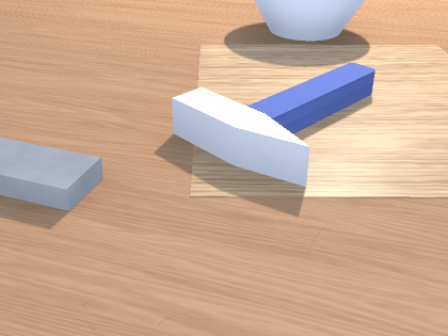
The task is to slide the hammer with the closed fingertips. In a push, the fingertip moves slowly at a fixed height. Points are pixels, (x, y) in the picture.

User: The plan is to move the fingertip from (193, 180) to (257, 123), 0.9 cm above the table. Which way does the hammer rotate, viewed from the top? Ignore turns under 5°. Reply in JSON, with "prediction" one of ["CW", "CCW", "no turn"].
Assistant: {"prediction": "CCW"}
